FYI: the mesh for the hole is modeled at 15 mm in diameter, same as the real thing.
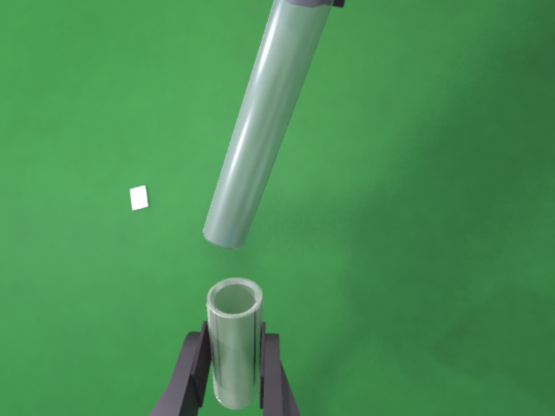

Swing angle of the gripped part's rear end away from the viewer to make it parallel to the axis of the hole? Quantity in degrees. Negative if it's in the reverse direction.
-3
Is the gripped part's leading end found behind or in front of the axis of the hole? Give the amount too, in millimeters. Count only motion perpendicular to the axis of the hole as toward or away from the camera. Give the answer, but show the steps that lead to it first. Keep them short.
Leading end at [223, 238], hole at [235, 295]
Gap along the axis ≈ 24.5 mm
Pushed straight in, it lands at [226, 299]
Its miss has a component of 3.0 px toward the viewer
Scale that way ≈ 2.03 px/mm
Offset = 3.0 / 2.03 = 1.5 mm
Answer: 1.5 mm in front
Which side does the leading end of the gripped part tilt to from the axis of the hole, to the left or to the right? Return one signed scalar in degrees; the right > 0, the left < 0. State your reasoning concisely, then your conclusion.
Leading end at [223, 238]
50 mm back along its center line: [279, 73]
If it were straight, that would be at [215, 57]
The difference has a component of 64.8 px to the right
At about 4.04 px/mm, that's 64.8 / 4.04 = 16.0 mm
Its rear end leans asin(16.0 / 50) = 19° that way, so its leading end points to the left
Answer: -19
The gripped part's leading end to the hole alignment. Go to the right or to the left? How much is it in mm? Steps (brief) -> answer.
Leading end at [223, 238], hole at [235, 295]
Gap along the axis ≈ 24.5 mm
Pushed straight in, it lands at [226, 299]
Its miss has a component of 9.3 px to the left
Scale that way ≈ 2.88 px/mm
Offset = 9.3 / 2.88 = 3.2 mm
Answer: 3.2 mm right
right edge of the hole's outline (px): [256, 293]
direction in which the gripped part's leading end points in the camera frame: [-0.34, 0.89, 0.29]
